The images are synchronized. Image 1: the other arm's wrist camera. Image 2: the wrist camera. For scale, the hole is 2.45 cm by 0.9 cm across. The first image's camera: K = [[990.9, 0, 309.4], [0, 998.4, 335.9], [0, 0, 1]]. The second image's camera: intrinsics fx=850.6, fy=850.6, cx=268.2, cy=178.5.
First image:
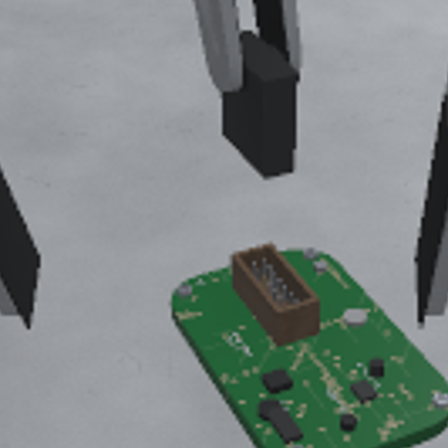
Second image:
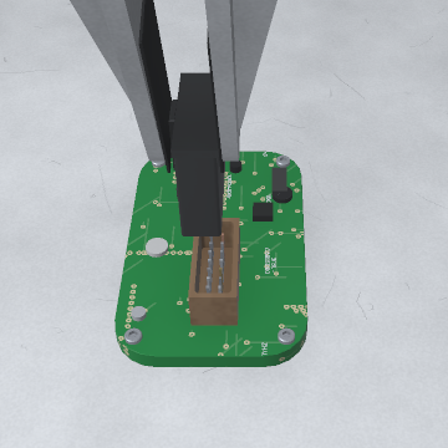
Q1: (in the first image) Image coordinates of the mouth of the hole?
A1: (274, 276)
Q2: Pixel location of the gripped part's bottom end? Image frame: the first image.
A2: (258, 153)
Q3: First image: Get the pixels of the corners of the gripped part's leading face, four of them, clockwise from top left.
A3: (221, 134), (252, 127), (296, 172), (263, 180)
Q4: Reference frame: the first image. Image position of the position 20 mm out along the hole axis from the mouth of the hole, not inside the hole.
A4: (274, 209)
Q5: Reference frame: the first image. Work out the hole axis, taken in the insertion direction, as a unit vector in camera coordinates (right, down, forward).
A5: [-0.02, 0.76, 0.64]
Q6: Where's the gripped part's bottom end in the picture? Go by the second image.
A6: (204, 198)
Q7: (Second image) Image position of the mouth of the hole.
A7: (215, 255)
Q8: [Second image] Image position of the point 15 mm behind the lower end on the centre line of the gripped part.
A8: (200, 146)
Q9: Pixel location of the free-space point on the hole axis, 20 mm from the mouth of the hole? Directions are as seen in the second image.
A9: (211, 199)
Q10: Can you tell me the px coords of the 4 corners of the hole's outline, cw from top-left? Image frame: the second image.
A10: (200, 221), (234, 221), (231, 293), (194, 293)
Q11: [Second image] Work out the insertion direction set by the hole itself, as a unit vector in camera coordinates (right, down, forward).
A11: [0.00, 0.74, 0.67]
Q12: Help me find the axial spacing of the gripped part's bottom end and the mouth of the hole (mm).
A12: 30
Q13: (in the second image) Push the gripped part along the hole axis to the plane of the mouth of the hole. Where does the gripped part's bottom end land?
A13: (210, 286)
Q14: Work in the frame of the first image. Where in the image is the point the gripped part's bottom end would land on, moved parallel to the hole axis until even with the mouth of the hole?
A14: (259, 254)
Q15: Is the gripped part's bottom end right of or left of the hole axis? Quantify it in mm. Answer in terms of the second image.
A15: 2 mm left
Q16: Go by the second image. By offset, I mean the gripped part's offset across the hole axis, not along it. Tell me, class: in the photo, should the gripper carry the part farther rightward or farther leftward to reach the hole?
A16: It should carry it farther rightward.
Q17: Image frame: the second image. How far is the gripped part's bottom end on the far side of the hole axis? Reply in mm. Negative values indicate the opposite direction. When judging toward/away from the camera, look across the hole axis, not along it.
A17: -10
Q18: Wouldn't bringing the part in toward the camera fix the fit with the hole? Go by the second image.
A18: No
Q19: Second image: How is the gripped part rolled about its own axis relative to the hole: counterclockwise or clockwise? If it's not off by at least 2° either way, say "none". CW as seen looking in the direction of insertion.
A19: none
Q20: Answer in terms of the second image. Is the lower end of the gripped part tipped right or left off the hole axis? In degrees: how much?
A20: 0.0°
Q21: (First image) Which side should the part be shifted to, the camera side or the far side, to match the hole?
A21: The camera side, 9 mm.
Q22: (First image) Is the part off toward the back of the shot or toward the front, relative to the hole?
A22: Toward the back
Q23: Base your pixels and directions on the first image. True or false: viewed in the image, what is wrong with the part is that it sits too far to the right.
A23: False
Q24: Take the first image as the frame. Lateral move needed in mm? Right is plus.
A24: 4 mm
